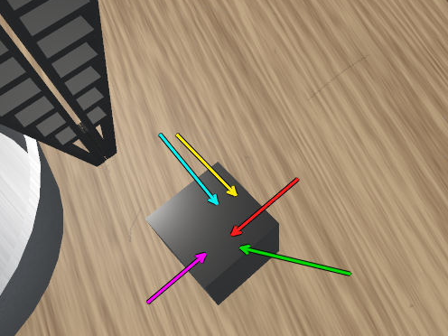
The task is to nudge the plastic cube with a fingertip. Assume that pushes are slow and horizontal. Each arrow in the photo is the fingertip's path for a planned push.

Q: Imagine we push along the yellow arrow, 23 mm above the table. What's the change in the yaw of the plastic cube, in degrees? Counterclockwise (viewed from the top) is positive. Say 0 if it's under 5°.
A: -18
